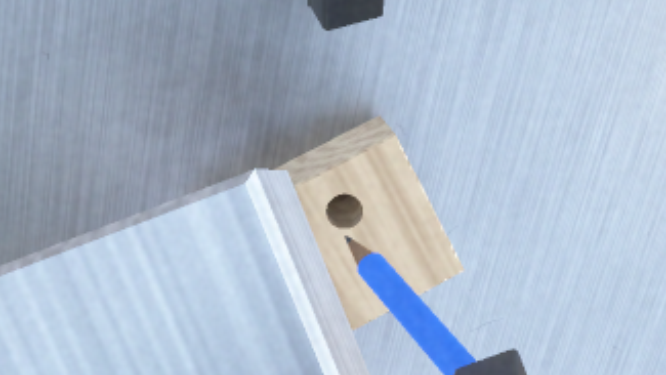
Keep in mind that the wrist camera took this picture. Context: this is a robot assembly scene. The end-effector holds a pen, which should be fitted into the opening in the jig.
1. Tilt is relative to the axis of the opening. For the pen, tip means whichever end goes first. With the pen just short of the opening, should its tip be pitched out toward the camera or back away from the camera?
Back away from the camera
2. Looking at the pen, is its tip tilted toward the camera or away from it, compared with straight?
toward
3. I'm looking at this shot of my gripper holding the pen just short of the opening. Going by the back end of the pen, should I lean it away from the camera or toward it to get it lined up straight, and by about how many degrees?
Toward the camera, 22°
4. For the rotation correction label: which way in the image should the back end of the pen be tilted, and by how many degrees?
Left, 14°
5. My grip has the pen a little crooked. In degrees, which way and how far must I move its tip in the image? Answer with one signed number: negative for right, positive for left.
-14°
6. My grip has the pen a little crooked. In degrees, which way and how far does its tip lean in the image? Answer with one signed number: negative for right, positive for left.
14°
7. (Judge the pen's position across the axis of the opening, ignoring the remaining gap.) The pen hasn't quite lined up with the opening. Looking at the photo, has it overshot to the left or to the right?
It has overshot to the left.
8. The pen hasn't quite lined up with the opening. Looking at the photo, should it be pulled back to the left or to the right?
It should be pulled back to the right.
